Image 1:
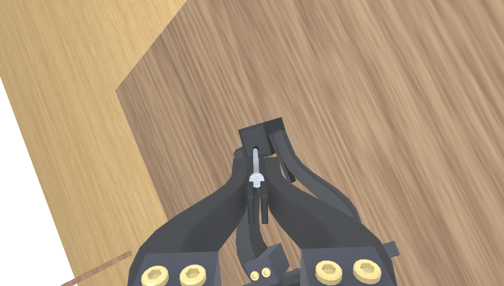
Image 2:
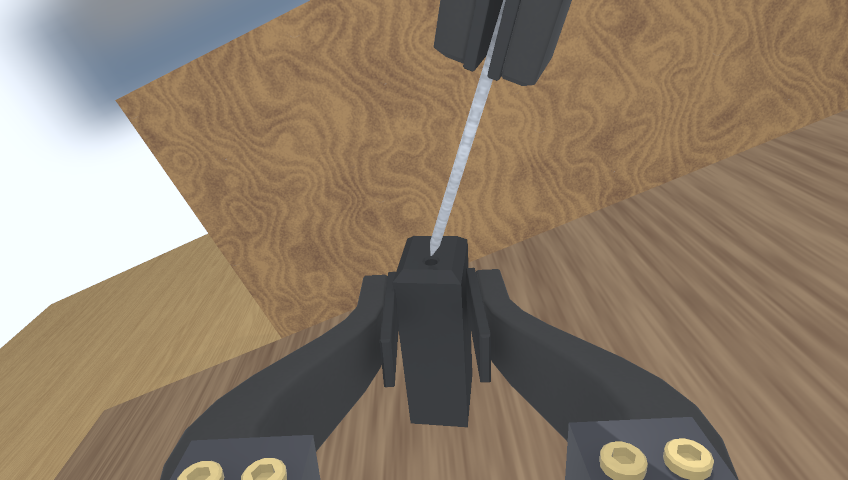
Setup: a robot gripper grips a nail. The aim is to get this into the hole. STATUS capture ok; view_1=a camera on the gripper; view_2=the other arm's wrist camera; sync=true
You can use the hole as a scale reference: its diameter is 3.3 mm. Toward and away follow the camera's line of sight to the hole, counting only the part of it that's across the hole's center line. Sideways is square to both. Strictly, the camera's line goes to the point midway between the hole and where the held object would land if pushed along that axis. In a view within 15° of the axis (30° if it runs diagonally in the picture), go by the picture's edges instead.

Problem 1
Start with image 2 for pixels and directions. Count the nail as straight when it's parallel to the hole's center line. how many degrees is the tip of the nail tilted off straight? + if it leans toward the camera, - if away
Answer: -8°
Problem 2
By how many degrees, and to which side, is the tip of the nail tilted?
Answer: 17° to the left
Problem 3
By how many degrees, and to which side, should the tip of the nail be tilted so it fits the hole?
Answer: 17° to the right
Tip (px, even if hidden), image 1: [255, 149]
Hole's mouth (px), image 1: [255, 149]
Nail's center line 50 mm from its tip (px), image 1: [256, 166]
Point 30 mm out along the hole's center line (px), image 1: [238, 158]
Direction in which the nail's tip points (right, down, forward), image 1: [0.00, -0.14, 0.99]
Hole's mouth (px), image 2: [431, 260]
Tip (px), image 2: [431, 255]
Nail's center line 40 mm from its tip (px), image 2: [476, 110]
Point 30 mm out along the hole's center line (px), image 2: [422, 149]
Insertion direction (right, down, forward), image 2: [0.07, 0.86, 0.51]
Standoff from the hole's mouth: 1 mm
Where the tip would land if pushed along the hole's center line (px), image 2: [431, 260]
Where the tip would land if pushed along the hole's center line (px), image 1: [256, 148]
